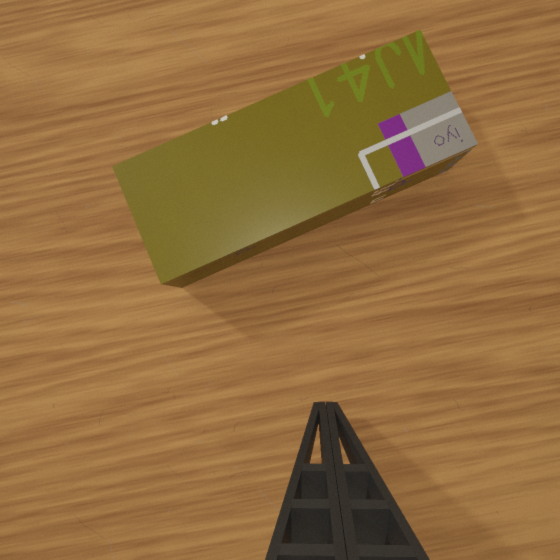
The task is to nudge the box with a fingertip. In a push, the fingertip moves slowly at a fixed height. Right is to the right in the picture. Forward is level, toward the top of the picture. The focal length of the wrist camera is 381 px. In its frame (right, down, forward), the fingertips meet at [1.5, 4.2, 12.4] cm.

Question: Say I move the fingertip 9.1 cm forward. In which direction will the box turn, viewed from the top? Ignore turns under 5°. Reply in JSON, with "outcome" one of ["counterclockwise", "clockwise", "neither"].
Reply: {"outcome": "counterclockwise"}

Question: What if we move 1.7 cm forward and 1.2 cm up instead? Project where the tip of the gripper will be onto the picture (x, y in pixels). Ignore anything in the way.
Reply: [328, 362]
